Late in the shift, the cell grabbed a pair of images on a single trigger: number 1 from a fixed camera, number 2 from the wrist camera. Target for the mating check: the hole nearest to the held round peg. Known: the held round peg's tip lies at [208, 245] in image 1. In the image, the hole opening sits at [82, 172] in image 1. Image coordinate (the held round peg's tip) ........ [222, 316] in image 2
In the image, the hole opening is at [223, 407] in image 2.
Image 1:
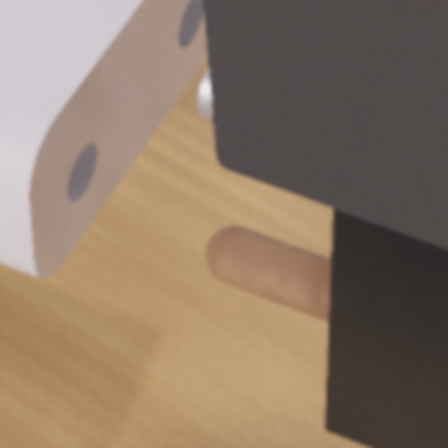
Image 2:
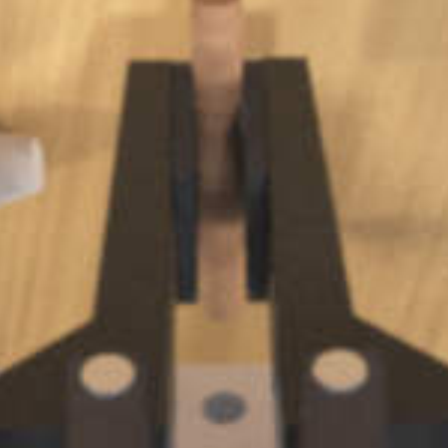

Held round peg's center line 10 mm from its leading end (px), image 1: [310, 283]
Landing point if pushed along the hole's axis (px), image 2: [223, 388]
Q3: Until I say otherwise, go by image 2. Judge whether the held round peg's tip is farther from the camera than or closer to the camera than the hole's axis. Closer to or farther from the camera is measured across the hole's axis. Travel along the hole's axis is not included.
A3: Farther
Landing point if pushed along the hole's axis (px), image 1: [83, 199]
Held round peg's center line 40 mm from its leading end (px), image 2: [217, 42]
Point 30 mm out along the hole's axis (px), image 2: [220, 224]
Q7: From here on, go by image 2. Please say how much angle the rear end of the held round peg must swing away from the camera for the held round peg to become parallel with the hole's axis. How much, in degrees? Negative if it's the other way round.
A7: 0
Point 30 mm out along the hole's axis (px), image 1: [392, 285]
